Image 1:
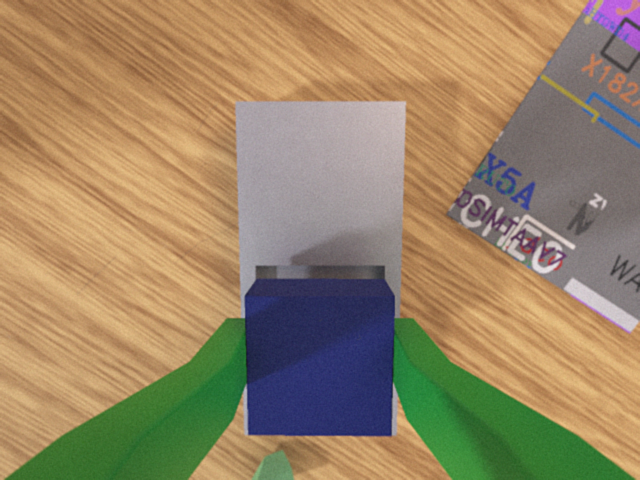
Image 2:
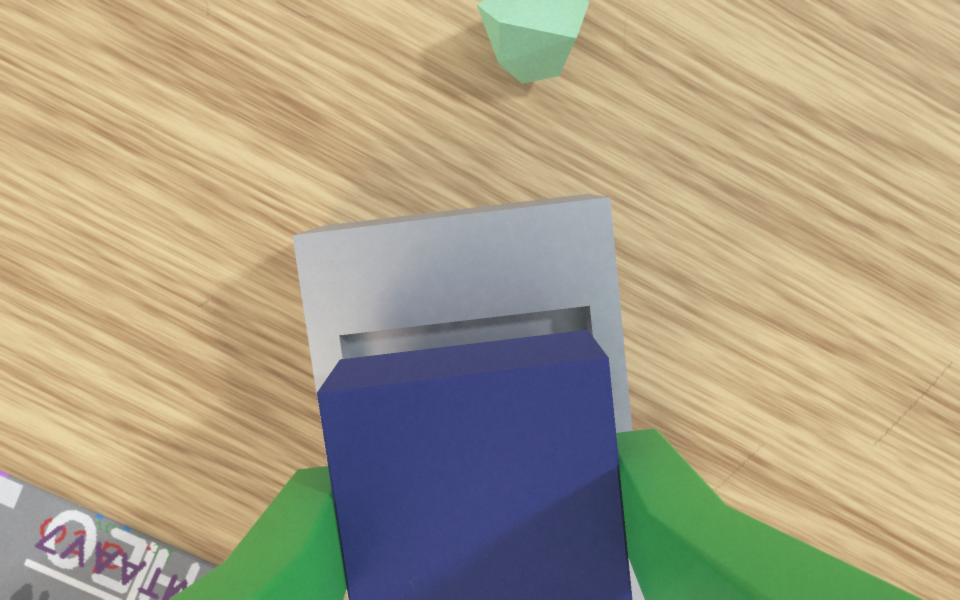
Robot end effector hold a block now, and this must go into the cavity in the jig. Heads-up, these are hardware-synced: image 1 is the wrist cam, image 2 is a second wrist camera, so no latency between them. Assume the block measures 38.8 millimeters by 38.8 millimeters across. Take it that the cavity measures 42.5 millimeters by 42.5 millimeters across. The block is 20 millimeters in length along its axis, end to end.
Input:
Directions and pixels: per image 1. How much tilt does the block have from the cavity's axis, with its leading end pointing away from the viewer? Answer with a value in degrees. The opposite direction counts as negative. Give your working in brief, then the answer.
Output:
If it were straight, the block would be seen about 21° from end-on
It's seen about 21° from end-on
Its rear end leans 21 - 21 = 0°
Answer: 0
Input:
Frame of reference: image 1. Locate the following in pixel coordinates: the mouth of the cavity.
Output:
(320,327)
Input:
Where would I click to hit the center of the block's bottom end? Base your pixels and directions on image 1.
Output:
(320,339)
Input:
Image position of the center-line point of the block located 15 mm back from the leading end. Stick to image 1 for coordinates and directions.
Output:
(319,359)
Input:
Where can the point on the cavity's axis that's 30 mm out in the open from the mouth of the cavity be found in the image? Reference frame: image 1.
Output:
(320,366)
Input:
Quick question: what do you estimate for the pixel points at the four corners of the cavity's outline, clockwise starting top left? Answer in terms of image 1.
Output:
(255,265), (385,265), (382,387), (258,387)
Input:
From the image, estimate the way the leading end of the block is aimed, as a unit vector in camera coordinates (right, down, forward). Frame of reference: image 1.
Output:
[0.01, -0.14, 0.99]
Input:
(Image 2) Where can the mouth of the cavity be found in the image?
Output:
(479,441)
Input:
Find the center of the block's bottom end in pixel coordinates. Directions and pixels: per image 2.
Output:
(478,462)
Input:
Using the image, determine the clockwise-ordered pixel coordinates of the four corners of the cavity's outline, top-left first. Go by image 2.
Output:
(339,335), (589,305), (613,543), (373,570)
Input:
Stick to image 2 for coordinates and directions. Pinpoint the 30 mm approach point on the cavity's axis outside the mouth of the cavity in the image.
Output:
(479,511)
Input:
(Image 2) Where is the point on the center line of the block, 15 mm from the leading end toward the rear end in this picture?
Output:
(479,499)
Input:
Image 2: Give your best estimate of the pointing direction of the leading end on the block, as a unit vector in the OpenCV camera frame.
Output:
[-0.01, -0.15, 0.99]
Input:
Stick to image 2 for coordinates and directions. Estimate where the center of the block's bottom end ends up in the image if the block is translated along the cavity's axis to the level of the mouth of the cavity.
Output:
(478,441)
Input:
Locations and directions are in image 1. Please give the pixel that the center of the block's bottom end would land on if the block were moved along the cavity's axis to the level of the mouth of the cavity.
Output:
(320,327)
